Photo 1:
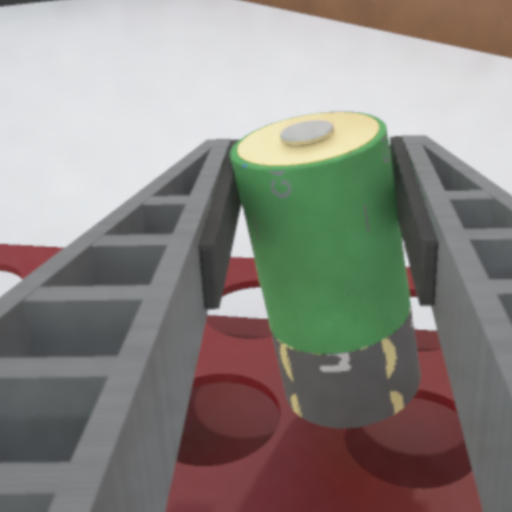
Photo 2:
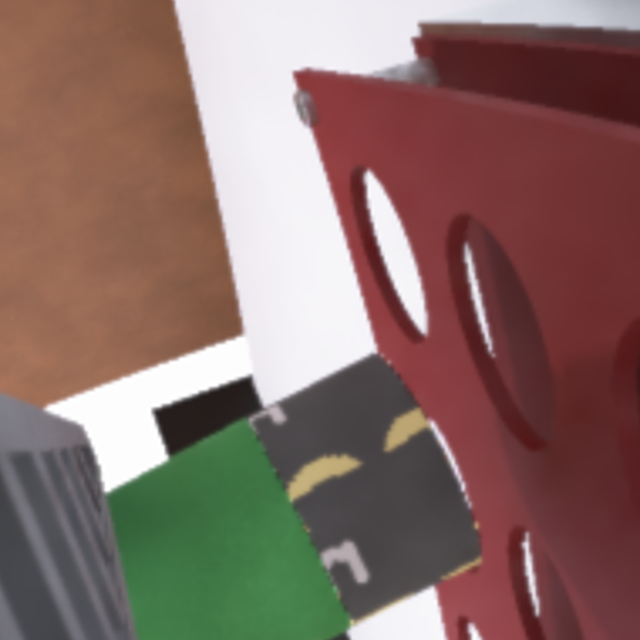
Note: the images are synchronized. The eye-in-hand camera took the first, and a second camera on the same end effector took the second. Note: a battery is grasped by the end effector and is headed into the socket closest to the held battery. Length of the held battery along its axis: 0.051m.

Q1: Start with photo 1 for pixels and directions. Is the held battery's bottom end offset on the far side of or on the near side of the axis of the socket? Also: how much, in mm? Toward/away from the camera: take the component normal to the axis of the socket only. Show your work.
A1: Photo 1: tip at [352, 380], socket at [412, 434]
Photo 2: tip at [428, 456], socket at [498, 333]
Let g be the gap along the axis, d the offset away from photo 1's camera, and s the offset to the right in photo 1
s ≈ -11.7 mm
In photo 1 it looks 8.4 mm out along the axis: 0.74 g + 0.67 d + 0.04 s = 8.4
In photo 2 it looks 11.8 mm out along the axis: 0.95 g + 0.28 d - 0.11 s = 11.8
Solving: g = 10.6 mm, d = 1.5 mm
Answer: far side, 1.5 mm

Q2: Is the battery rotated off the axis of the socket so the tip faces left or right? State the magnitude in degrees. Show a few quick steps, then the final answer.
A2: Tip at [352, 380]
50 mm back along its center line: [307, 136]
If it were straight, that would be at [353, 132]
The difference has a component of 45.4 px left
At about 6.1 px/mm, that's 45.4 / 6.1 = 7.4 mm
Its tail end leans asin(7.4 / 50) = 9° that way, so its tip points right
Answer: right, 9°
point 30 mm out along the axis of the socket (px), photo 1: [418, 301]
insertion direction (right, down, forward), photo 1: [0.02, 0.92, 0.39]
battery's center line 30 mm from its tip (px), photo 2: [190, 578]
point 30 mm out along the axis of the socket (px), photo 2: [235, 422]
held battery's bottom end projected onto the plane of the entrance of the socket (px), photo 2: [513, 426]
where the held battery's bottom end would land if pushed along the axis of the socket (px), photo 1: [352, 424]
